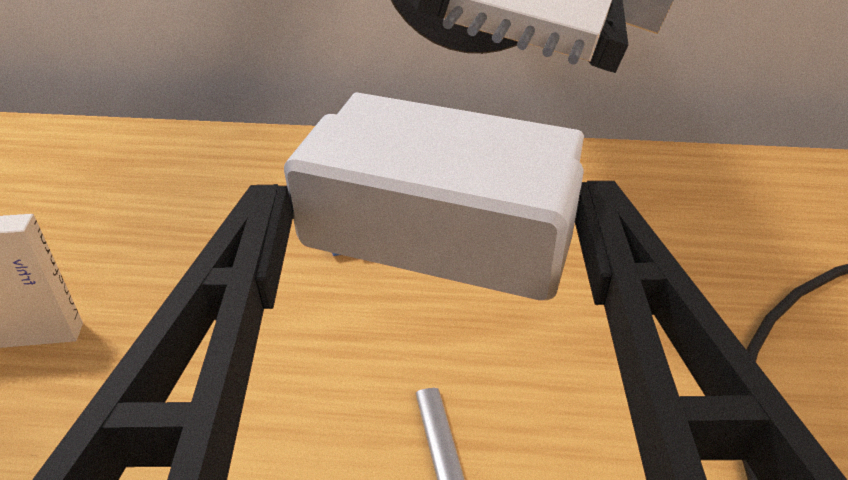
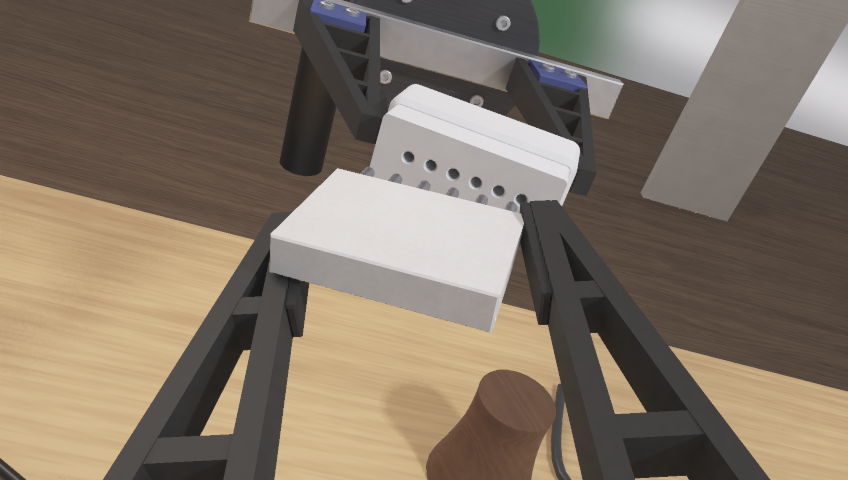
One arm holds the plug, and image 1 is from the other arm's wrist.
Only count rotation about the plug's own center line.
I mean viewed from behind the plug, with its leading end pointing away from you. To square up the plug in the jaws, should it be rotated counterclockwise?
Yes
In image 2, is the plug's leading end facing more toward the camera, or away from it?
Away
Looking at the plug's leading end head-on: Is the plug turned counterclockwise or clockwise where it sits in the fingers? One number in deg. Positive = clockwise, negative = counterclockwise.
-10
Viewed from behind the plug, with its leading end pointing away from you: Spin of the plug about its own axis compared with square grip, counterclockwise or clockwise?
Clockwise
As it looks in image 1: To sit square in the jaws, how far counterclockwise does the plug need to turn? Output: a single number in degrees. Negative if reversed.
-10
